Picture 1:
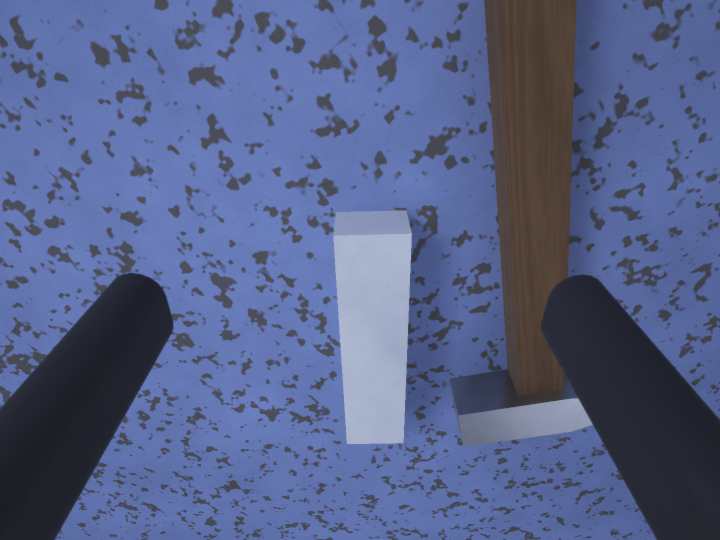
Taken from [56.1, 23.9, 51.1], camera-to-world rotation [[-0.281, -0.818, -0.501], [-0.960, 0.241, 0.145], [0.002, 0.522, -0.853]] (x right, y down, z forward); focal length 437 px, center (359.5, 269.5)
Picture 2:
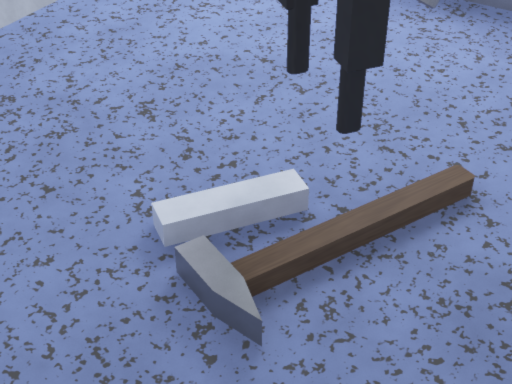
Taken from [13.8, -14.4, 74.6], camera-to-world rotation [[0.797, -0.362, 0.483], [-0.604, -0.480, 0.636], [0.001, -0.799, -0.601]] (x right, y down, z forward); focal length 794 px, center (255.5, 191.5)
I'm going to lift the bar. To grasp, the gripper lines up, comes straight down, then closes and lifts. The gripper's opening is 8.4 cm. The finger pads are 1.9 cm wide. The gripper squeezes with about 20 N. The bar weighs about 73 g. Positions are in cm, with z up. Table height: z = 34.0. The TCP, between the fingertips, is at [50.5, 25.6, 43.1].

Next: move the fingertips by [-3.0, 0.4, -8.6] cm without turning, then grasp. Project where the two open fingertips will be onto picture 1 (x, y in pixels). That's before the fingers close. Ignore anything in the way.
[272, 245] and [467, 245]

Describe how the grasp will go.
It's held firmly, and lifts cleanly.

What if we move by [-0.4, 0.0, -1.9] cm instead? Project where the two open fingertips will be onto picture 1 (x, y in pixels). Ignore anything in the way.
[204, 276] and [519, 277]

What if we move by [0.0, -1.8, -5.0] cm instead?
[279, 200] and [543, 201]

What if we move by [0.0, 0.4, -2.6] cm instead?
[193, 253] and [495, 254]

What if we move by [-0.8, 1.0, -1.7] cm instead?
[174, 300] and [483, 301]
